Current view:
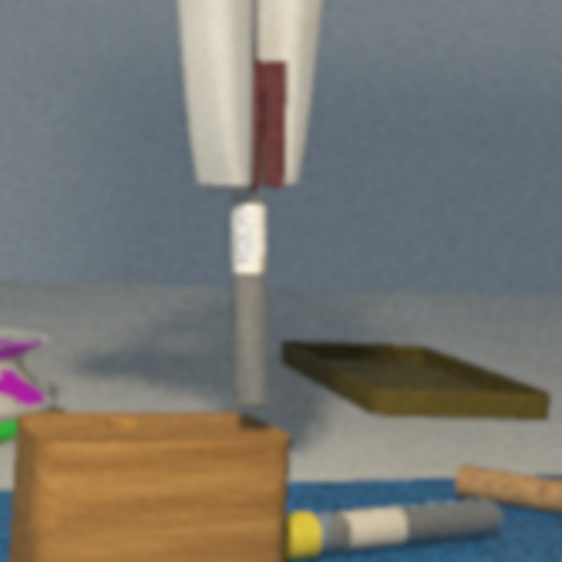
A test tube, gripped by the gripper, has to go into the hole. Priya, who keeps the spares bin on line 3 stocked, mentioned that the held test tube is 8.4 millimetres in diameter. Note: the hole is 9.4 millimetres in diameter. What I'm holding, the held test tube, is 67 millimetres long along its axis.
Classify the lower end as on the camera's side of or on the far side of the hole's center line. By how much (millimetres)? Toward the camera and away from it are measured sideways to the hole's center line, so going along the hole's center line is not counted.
Unclear from this view: probably between 15 mm to the camera's side and 3 mm to the far side. I'd look again from closer, or from another side.

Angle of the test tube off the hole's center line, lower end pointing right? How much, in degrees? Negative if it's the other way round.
4.5

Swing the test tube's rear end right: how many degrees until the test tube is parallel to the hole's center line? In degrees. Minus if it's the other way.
4.5

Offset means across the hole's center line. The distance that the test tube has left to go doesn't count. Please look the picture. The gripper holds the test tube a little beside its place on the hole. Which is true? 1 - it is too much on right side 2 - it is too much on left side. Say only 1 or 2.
1
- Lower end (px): [252, 405]
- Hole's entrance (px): [123, 423]
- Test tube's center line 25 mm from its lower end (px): [250, 306]
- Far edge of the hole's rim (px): [124, 419]
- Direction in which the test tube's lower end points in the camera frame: [0.02, 1.00, -0.06]
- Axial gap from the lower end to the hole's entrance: 8 mm
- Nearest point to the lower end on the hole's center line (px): [125, 393]
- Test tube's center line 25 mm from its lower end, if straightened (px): [258, 306]
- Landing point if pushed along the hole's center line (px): [250, 436]
